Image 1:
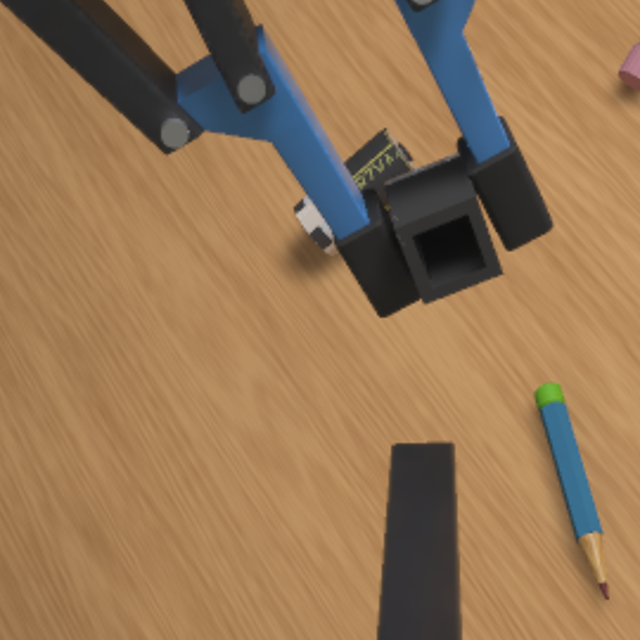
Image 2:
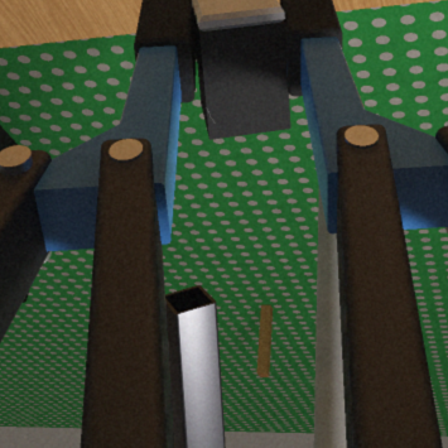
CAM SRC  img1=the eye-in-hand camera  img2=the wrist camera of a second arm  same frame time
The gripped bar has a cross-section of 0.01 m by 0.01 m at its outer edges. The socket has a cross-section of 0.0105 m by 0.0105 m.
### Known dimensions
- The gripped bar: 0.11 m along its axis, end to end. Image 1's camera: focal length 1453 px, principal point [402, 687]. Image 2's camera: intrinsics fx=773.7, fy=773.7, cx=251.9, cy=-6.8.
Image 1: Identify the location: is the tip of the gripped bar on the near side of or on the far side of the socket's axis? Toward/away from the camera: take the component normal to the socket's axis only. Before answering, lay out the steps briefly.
Image 1: leading end at [424, 473], socket at [449, 251]
Image 2: leading end at [188, 299], socket at [244, 115]
Let g be the gap along the axis, d the offset away from image 1's camera, and s the offset to the right in image 1
s ≈ -13.0 mm
In image 1 it looks 30.6 mm out along the axis: 0.39 g + 0.92 d + 0.06 s = 30.6
In image 2 it looks 39.9 mm out along the axis: 0.89 g - 0.44 d - 0.11 s = 39.9
Solving: g = 49.7 mm, d = 13.1 mm
Answer: far side

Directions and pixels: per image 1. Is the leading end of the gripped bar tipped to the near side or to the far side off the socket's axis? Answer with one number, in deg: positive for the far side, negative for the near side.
+11

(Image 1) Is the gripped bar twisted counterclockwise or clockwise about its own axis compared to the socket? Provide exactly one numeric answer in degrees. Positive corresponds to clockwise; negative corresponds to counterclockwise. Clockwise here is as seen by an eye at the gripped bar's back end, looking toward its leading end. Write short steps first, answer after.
Across its leading end, its midline runs from [392, 474] to [455, 472]
Matched to the socket, that would run from [394, 483] to [453, 462]
So it's rolled about 18° clockwise
Answer: +18

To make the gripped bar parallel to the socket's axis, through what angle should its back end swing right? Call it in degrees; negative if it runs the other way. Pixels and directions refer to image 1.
+4
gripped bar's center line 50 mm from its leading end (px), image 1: [421, 611]
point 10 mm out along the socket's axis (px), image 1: [456, 274]
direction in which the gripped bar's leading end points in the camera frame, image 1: [0.02, -0.48, 0.88]
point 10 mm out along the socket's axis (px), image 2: [247, 161]
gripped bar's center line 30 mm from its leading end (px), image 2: [196, 422]
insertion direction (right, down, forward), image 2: [-0.06, -0.95, -0.31]
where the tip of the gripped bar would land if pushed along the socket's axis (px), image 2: [166, 100]
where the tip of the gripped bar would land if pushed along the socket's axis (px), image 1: [396, 336]

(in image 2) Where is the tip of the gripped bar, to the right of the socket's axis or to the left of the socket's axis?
left
